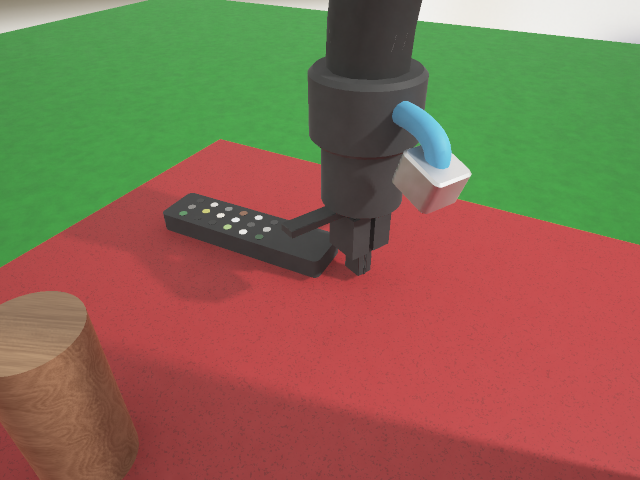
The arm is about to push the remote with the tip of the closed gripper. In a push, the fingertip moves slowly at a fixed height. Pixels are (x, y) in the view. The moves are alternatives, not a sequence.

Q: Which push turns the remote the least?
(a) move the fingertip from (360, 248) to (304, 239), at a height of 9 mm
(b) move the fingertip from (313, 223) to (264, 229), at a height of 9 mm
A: (a)

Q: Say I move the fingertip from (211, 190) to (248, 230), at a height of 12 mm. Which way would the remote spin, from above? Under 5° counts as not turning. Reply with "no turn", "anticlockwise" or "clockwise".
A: anticlockwise

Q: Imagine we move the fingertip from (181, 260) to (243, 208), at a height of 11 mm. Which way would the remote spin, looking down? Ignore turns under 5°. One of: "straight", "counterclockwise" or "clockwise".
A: clockwise

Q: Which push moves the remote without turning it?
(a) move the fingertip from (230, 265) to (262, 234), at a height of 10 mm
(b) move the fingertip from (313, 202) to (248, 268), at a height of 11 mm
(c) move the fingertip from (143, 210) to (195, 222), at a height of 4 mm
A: (c)

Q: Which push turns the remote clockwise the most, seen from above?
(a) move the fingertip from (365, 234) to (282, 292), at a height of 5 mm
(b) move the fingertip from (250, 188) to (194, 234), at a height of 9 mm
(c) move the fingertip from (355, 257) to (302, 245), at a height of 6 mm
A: (a)

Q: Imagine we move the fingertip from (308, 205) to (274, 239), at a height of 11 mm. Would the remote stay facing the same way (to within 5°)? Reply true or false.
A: false

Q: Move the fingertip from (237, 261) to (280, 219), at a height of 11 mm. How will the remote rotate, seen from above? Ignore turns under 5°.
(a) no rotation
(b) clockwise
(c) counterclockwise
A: c

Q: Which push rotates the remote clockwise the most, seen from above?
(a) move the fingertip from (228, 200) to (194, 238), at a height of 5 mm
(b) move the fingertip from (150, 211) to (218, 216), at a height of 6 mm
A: (b)
